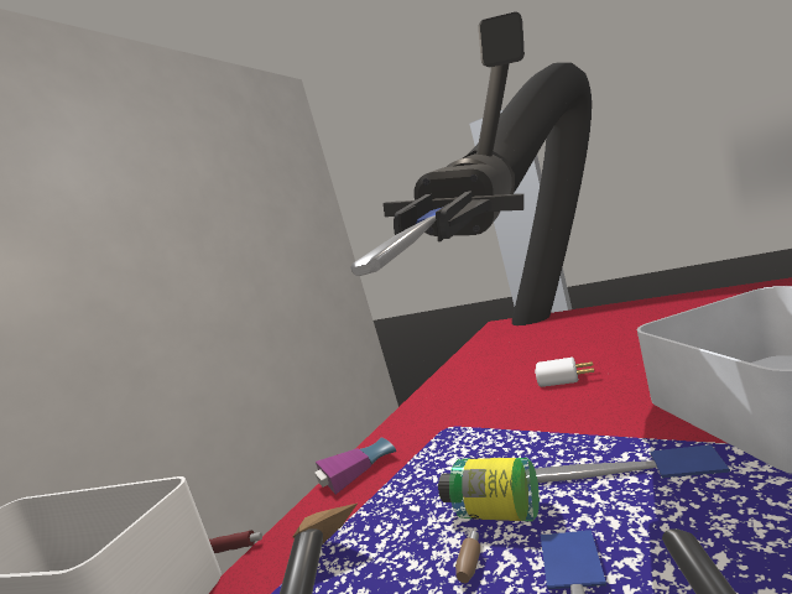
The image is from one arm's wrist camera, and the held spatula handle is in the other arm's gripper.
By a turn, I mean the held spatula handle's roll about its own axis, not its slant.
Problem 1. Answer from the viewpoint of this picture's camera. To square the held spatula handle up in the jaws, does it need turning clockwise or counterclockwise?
Clockwise
